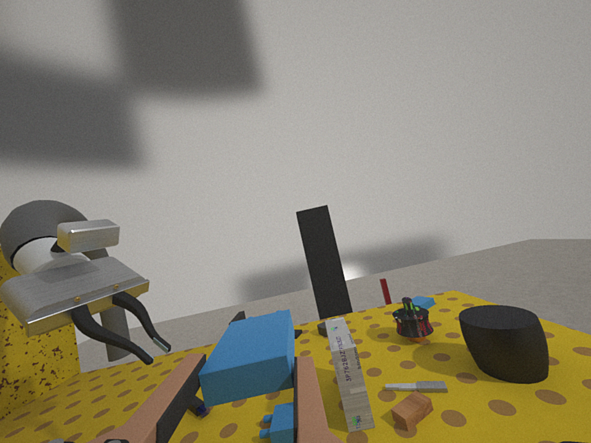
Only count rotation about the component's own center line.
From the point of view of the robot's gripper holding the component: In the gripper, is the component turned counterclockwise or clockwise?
Counterclockwise
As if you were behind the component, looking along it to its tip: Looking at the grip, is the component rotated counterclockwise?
Yes
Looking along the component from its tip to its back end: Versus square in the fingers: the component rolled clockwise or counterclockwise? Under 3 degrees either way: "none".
Clockwise
